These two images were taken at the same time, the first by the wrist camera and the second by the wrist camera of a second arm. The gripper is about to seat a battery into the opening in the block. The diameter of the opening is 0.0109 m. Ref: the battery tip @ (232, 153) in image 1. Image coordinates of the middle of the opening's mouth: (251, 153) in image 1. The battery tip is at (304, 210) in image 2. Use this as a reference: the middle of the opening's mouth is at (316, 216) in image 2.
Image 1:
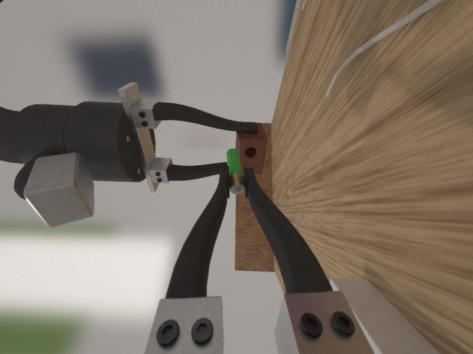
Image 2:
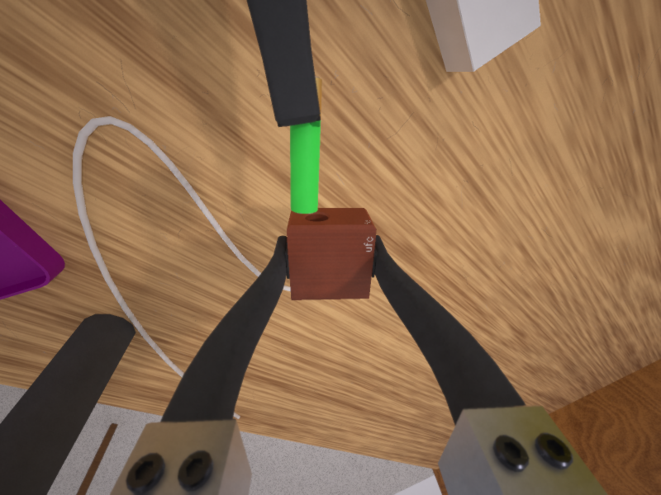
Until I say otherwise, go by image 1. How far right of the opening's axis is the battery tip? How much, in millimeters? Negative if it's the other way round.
-16

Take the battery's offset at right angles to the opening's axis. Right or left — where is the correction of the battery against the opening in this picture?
Right

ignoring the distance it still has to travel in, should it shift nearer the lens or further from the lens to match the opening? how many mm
further from the lens, 8 mm

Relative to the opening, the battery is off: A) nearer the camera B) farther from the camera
A

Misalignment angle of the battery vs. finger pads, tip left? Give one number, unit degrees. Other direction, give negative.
+3

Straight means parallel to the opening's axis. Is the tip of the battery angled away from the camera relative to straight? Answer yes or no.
no
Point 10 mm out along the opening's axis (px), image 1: (252, 159)
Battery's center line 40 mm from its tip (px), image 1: (237, 185)
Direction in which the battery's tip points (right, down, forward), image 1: [-0.10, -0.66, 0.75]
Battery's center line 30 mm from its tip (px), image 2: (305, 125)
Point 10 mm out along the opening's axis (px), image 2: (316, 195)
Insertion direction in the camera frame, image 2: [-0.02, 0.89, 0.46]
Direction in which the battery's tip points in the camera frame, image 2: [-0.05, 0.91, 0.41]
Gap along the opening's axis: 9 mm
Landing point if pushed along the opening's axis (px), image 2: (304, 231)
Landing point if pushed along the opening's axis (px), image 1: (232, 147)
